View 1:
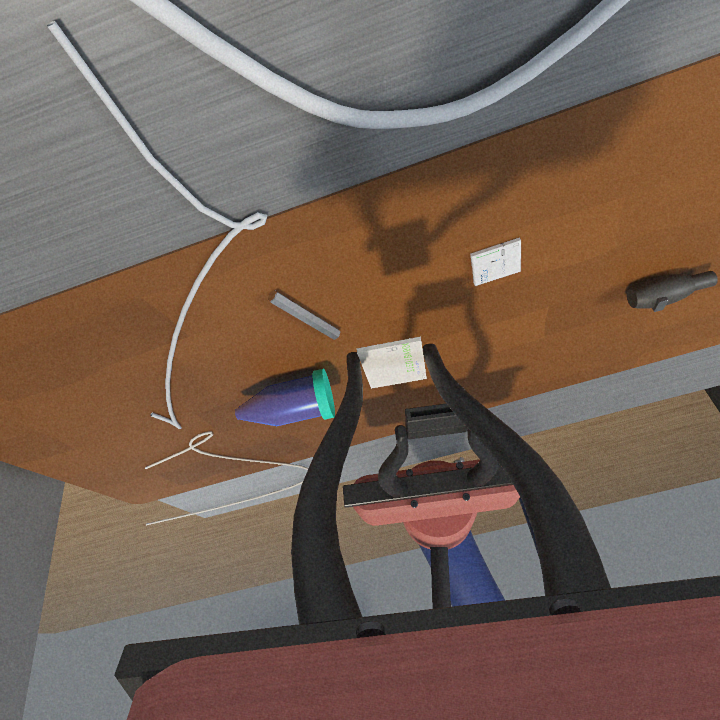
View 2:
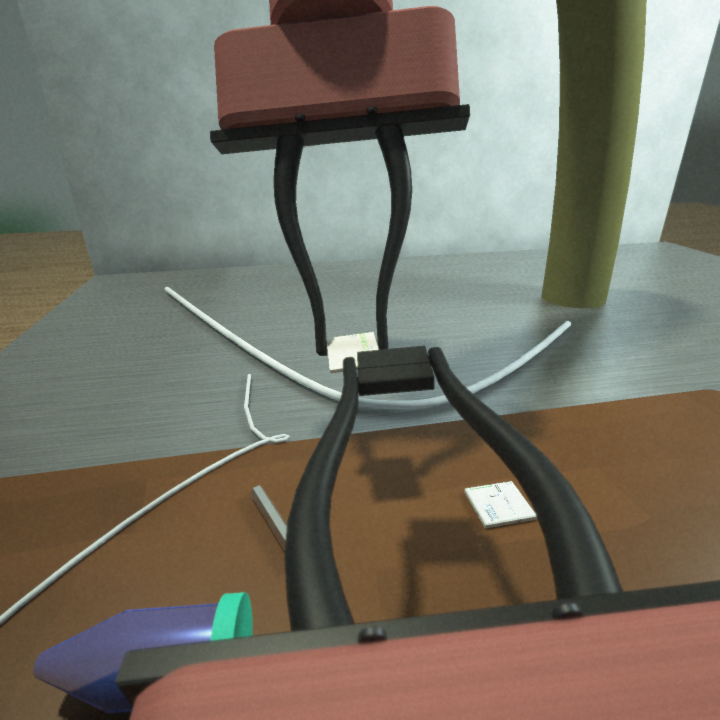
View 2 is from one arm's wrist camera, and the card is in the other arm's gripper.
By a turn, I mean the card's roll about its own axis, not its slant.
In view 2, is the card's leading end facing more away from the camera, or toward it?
toward
